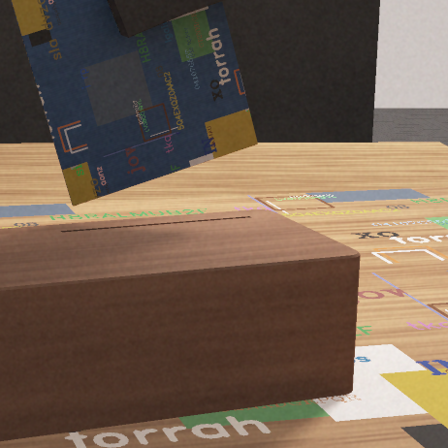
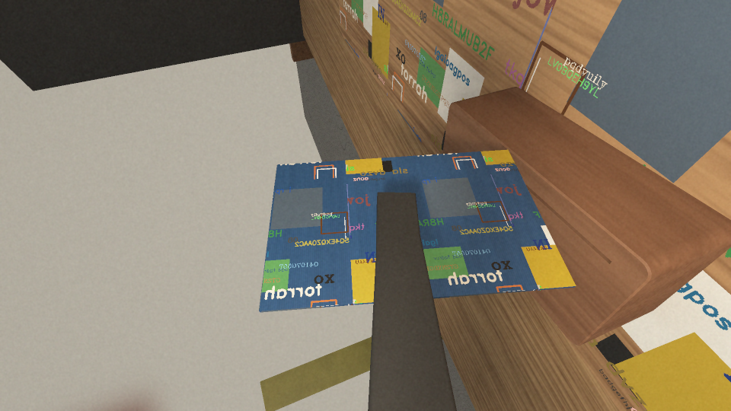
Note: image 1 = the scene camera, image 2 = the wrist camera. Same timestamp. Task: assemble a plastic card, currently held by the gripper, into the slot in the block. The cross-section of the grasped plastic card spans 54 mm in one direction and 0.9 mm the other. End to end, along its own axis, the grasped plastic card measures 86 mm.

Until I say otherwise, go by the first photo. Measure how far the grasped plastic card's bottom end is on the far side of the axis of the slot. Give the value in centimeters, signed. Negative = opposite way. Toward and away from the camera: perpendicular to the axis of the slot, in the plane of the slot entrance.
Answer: 0.94
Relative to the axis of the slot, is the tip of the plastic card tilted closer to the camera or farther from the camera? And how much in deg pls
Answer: farther, 5.0°
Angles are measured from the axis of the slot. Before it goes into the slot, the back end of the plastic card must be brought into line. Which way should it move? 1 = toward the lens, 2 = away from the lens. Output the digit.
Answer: 2
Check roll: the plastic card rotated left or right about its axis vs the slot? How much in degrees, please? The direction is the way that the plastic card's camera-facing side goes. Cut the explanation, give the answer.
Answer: left, 7.2°
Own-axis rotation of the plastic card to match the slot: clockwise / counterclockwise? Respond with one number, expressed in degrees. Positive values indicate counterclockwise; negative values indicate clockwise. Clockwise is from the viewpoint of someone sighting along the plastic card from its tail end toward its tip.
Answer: 7.2
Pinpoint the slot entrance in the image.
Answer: [158, 224]
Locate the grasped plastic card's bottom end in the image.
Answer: [166, 174]
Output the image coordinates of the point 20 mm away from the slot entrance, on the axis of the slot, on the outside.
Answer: [159, 150]
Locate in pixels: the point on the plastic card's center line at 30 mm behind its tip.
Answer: [137, 69]
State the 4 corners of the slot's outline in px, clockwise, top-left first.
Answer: [64, 230], [246, 216], [248, 217], [65, 231]
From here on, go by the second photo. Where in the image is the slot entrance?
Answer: [545, 204]
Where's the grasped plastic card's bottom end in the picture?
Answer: [536, 207]
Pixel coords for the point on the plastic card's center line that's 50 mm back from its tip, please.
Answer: [383, 218]
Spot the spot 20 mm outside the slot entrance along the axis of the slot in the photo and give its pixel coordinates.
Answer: [498, 220]
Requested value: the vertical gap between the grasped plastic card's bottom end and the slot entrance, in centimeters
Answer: 1.15 cm
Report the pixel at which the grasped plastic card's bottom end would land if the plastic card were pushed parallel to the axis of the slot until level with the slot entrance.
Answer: [565, 197]
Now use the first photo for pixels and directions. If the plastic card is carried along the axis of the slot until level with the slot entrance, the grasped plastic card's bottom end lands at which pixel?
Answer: [165, 216]
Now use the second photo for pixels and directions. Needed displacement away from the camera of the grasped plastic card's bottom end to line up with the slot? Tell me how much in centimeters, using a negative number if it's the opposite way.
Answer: 0.96
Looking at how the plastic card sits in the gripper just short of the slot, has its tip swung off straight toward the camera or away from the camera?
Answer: Its tip has swung 7.7° toward the camera.
